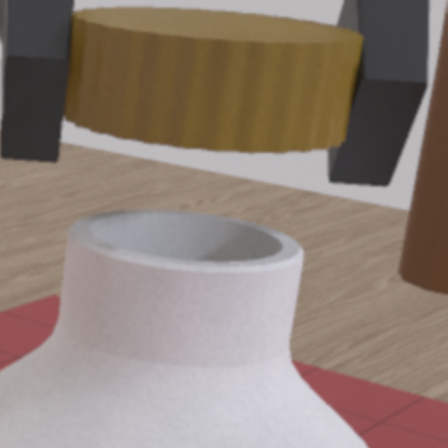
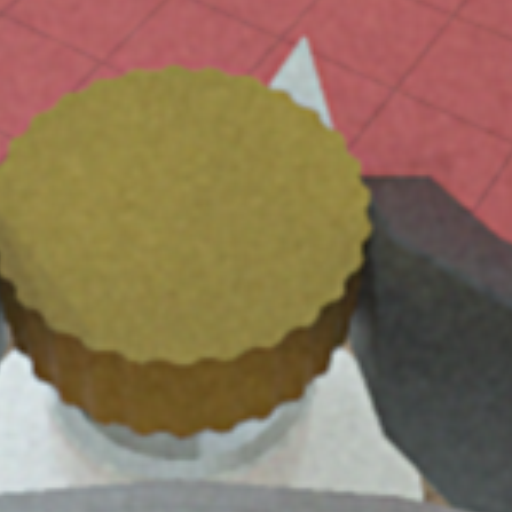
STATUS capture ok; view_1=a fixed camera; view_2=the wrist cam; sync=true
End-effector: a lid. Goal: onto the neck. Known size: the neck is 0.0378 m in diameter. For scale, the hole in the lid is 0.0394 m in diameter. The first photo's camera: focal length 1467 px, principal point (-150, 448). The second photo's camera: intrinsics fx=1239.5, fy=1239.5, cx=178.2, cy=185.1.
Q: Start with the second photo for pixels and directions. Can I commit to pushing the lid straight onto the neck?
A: Yes. It's lined up and straight, so guide it straight on.
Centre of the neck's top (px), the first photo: (185, 236)
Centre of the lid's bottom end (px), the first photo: (200, 125)
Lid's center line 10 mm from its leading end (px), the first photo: (209, 60)
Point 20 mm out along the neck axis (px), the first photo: (201, 112)
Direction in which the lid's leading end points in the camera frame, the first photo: [-0.05, 0.92, 0.38]
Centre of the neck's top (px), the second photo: (179, 357)
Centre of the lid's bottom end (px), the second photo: (179, 280)
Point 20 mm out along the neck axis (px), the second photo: (179, 269)
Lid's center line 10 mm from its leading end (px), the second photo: (178, 230)
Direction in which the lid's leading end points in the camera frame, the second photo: [0.01, 0.65, 0.76]
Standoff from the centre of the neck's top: 17.9 mm
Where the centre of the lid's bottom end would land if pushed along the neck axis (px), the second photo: (179, 358)
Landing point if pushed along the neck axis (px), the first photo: (185, 235)
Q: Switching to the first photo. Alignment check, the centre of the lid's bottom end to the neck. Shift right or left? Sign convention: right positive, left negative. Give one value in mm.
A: -0.1
